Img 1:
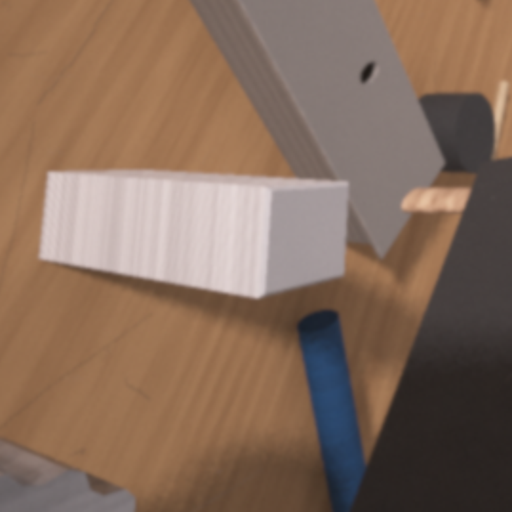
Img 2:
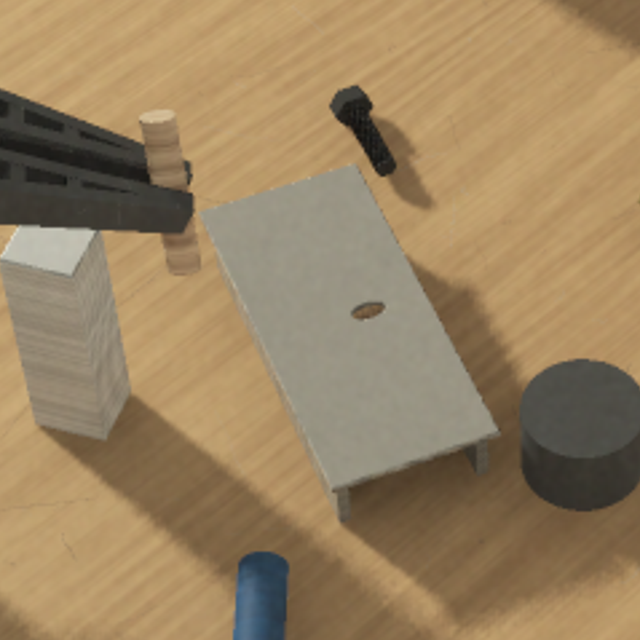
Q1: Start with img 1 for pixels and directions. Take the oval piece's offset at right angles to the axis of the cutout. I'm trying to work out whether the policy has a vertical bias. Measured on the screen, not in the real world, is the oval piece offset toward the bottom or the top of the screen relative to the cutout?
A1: Bottom
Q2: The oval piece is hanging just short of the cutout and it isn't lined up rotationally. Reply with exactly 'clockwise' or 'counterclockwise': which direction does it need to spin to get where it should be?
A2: counterclockwise
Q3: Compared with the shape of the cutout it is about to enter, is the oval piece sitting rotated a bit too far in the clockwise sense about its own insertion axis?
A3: Yes
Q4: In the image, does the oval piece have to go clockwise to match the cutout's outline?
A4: No.
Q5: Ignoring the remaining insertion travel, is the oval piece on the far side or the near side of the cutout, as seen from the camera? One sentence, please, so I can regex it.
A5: It is on the near side.
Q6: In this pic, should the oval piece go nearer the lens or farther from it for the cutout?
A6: Farther
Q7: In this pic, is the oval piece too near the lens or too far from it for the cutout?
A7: Too near
